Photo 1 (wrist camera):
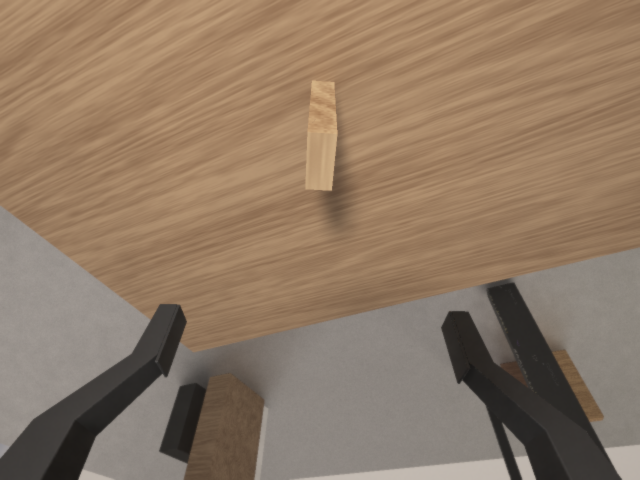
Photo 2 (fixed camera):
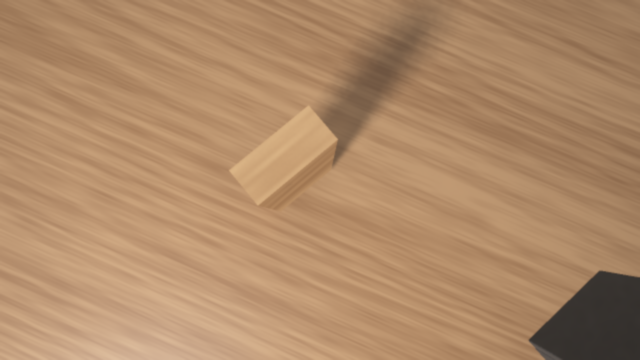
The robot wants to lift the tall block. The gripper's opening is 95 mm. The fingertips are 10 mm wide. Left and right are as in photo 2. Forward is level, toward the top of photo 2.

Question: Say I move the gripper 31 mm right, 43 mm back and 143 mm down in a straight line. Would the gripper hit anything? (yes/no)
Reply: yes
